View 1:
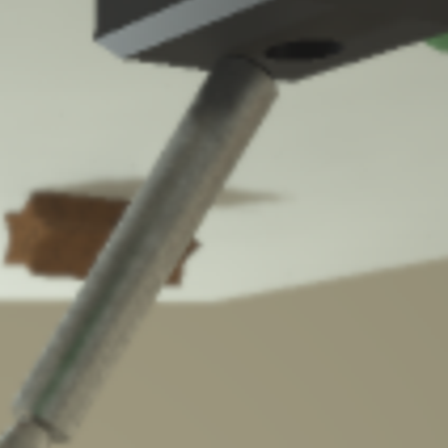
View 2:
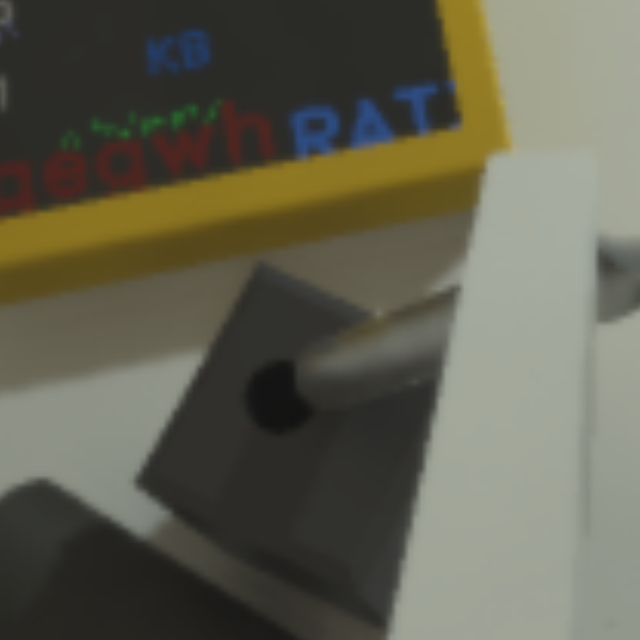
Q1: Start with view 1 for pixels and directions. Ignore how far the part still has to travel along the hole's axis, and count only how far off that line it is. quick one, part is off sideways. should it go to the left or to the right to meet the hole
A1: to the right
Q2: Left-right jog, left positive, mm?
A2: -5 mm
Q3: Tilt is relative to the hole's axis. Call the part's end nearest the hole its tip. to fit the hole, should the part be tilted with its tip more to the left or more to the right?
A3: left
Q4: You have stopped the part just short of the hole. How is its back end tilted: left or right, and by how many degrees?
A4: Left, 28°
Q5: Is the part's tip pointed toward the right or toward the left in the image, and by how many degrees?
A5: Toward the right, 28°
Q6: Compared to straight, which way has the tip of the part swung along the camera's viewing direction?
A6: Away from the camera
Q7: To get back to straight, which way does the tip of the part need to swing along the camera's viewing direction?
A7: Toward the camera
